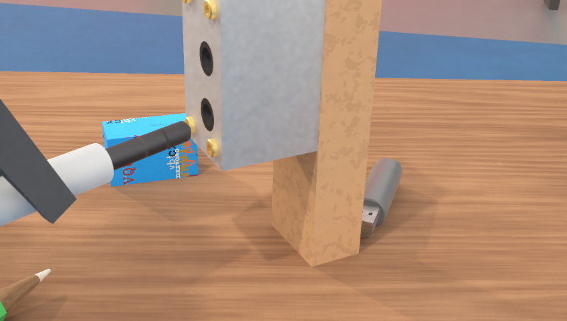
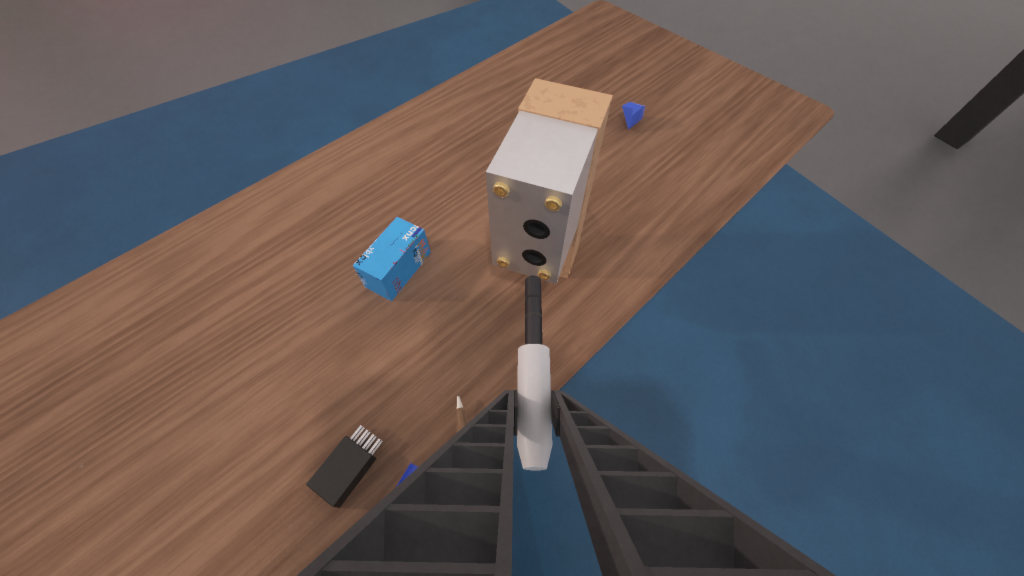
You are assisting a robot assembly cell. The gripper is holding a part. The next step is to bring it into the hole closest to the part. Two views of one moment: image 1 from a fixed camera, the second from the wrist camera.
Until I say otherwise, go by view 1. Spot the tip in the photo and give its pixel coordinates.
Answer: [186, 130]

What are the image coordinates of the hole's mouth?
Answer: [207, 114]

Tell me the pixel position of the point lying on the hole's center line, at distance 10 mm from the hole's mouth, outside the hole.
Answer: [176, 120]

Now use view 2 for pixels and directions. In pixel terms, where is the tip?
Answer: [533, 278]

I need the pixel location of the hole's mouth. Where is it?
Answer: [534, 257]

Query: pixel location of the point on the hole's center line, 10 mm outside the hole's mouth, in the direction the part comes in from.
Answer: [526, 277]

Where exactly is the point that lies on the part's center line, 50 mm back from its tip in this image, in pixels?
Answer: [534, 406]

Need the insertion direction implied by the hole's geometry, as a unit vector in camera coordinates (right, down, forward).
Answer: [0.34, -0.81, 0.48]

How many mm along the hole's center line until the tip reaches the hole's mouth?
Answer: 8 mm

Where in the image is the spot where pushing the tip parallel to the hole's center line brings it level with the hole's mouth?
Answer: [539, 263]

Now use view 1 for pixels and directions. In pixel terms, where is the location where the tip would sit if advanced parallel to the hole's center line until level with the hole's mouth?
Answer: [210, 125]

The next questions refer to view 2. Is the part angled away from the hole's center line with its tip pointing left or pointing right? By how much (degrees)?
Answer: left, 19°

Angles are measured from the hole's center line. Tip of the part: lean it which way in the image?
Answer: Right

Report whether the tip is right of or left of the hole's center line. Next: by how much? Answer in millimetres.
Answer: right, 3 mm

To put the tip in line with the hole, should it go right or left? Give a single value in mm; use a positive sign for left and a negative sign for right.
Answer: 3

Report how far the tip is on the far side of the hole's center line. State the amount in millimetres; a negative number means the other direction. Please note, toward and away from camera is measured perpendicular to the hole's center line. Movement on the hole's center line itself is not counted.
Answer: 2

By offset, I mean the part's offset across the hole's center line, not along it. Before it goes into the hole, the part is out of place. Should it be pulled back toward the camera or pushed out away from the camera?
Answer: Pulled back
